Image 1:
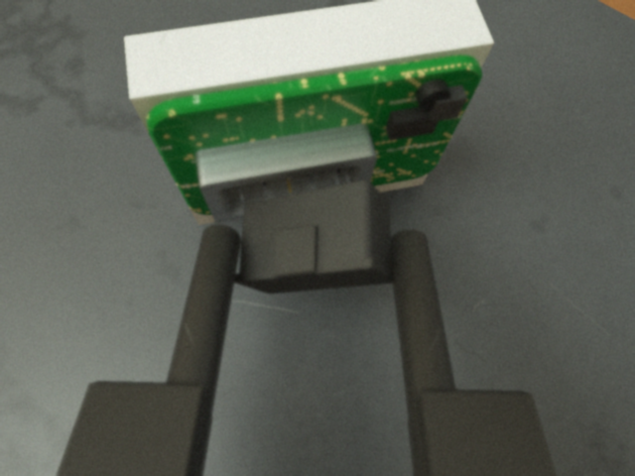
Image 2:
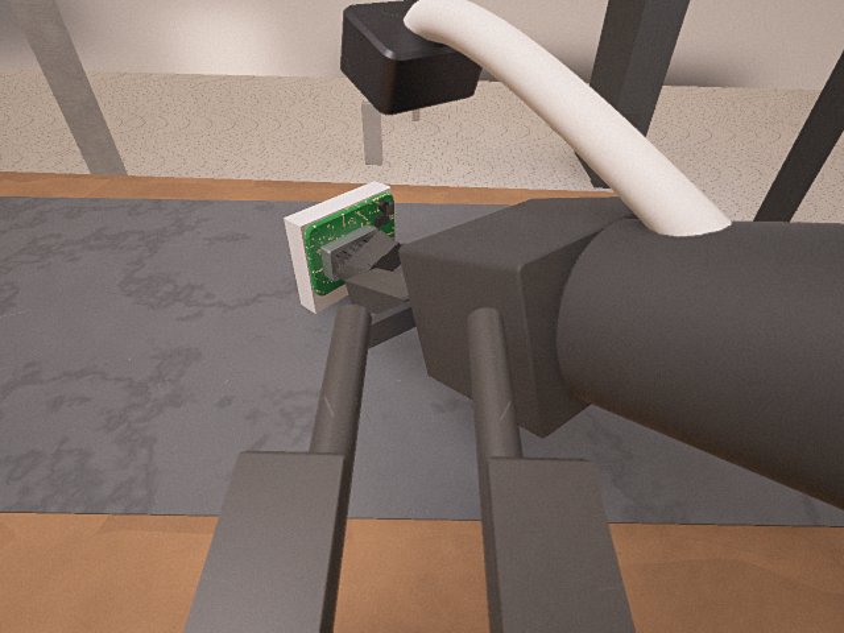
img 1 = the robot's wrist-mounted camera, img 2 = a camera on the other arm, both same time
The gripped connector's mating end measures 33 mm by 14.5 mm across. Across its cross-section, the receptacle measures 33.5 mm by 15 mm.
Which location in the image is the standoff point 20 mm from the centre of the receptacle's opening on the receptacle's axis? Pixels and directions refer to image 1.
(307, 269)

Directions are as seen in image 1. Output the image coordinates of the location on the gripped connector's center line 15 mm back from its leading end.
(314, 263)

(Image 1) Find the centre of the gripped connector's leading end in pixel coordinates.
(315, 203)

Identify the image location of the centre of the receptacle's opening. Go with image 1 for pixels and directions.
(291, 191)

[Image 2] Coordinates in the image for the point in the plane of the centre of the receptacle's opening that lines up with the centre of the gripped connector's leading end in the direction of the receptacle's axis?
(362, 251)

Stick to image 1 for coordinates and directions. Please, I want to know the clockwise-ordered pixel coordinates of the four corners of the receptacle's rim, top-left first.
(216, 190), (362, 164), (355, 193), (226, 216)

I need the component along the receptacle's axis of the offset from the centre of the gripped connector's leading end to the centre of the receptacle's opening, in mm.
4.1 mm

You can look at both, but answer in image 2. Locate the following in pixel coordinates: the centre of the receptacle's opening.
(356, 254)

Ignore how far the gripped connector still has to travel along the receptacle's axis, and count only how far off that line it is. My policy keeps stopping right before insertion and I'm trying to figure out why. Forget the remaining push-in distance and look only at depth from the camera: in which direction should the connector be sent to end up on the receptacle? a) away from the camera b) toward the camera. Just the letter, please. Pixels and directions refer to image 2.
b

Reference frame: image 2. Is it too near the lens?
No

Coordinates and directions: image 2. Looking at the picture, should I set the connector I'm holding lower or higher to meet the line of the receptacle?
lower

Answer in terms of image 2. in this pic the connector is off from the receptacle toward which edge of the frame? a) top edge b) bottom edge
a

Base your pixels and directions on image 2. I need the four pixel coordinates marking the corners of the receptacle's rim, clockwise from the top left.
(334, 254), (374, 234), (376, 254), (337, 275)

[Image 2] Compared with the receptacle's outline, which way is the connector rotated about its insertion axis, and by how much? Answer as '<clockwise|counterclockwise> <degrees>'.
counterclockwise 30

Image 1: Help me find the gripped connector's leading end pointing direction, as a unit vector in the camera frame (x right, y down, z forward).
[0.02, -0.95, 0.31]

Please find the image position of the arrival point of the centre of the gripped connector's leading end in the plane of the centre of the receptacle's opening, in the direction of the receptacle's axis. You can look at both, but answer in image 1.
(312, 187)

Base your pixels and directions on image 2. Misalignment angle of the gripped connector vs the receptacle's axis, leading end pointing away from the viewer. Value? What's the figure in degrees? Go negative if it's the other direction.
8

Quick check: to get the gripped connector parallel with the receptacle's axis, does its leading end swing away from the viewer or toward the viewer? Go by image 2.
toward

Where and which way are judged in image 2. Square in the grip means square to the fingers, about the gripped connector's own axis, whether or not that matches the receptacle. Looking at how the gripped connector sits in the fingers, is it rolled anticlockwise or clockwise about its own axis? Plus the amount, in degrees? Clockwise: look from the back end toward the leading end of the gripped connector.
anticlockwise, 29°

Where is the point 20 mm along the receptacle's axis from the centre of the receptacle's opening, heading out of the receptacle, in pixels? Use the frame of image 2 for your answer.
(378, 266)

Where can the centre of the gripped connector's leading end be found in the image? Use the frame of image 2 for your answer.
(366, 253)

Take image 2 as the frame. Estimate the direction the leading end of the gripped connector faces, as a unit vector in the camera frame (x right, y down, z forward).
[-0.59, -0.56, 0.59]
